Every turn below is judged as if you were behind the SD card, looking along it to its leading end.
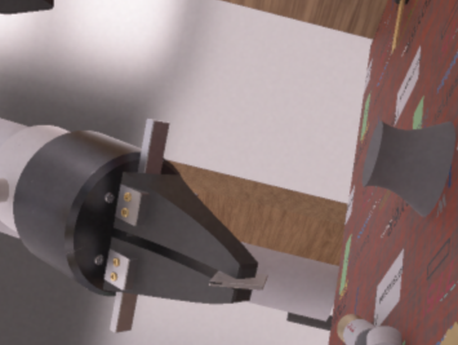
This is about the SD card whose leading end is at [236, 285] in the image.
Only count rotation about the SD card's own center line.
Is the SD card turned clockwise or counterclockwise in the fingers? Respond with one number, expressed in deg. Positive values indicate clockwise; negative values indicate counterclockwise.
+9

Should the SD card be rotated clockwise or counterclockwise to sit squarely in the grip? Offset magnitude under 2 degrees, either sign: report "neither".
Counterclockwise
